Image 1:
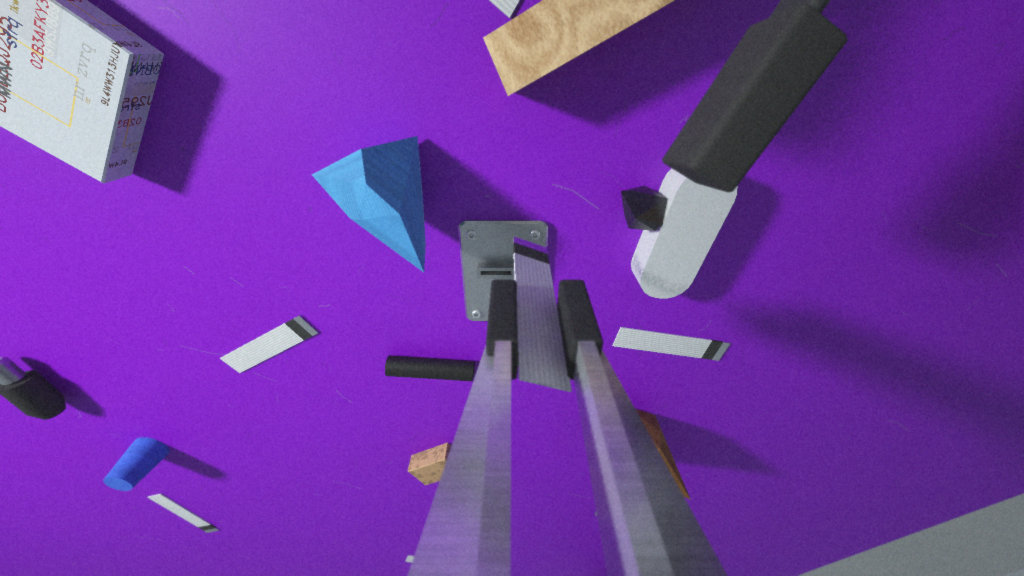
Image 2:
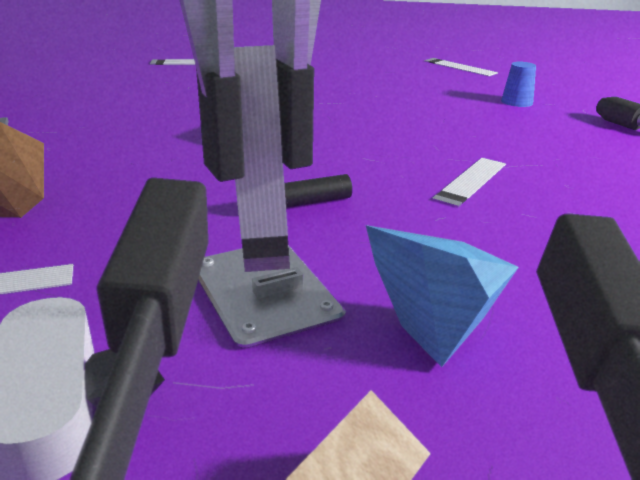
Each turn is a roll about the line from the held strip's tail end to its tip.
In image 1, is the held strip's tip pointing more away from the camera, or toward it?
Away
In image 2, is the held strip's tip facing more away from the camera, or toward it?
Away
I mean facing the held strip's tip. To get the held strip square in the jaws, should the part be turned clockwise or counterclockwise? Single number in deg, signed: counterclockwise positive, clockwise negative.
-22
